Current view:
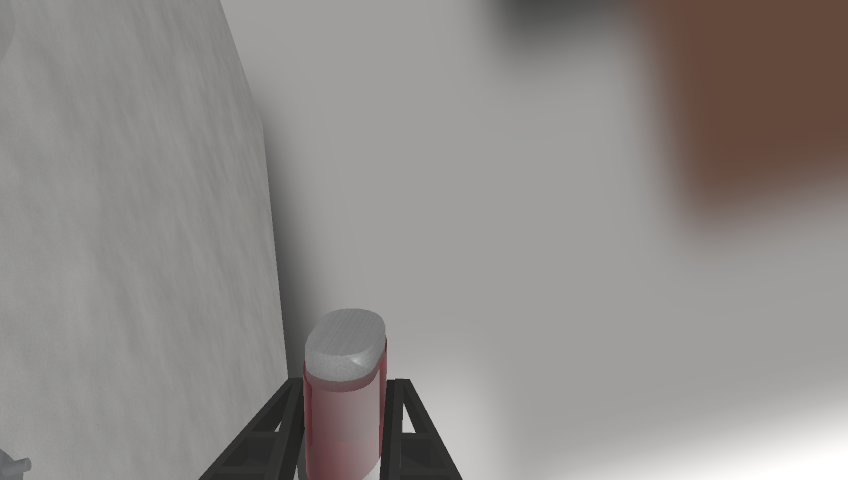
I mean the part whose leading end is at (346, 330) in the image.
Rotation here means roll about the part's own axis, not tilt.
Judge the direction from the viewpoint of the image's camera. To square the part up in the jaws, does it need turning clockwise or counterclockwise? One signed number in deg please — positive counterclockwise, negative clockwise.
+11
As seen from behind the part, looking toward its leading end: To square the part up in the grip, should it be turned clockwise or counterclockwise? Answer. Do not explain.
Clockwise
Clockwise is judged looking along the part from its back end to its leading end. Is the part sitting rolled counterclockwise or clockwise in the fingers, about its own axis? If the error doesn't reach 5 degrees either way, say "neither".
Counterclockwise
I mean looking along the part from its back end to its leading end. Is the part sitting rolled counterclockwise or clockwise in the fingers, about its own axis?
Counterclockwise
